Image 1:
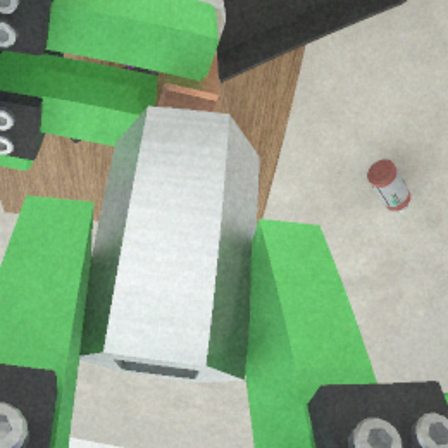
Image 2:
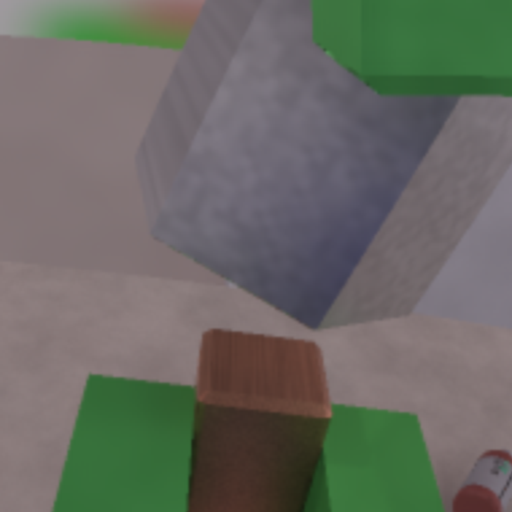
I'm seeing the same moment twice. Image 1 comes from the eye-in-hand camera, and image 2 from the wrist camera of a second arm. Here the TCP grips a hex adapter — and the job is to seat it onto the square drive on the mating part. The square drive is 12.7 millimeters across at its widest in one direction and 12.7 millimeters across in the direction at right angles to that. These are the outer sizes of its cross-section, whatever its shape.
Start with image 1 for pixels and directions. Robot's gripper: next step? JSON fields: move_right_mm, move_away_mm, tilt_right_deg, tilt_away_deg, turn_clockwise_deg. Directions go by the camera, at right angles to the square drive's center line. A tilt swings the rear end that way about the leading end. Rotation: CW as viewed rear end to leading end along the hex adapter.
{"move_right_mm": -0.5, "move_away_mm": 1.9, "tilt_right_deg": 5, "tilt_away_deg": -16, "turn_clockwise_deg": 13}
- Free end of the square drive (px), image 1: [185, 115]
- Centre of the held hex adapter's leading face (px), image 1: [187, 147]
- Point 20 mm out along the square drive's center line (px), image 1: [184, 177]
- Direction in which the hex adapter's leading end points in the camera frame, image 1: [0.14, -0.90, 0.41]
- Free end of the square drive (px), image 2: [265, 363]
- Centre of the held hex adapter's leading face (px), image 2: [269, 236]
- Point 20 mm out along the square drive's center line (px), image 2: [305, 170]
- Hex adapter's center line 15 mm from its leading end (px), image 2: [351, 88]
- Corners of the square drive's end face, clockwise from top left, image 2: [212, 328], [314, 341], [324, 403], [209, 389]
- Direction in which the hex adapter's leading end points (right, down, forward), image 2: [-0.41, 0.71, 0.57]
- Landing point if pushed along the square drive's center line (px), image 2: [246, 361]
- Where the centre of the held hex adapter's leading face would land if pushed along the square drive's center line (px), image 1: [188, 108]
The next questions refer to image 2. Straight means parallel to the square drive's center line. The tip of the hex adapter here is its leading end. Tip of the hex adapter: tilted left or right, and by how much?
Left by 17°
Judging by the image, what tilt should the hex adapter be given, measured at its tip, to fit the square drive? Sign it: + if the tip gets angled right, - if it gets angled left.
17°
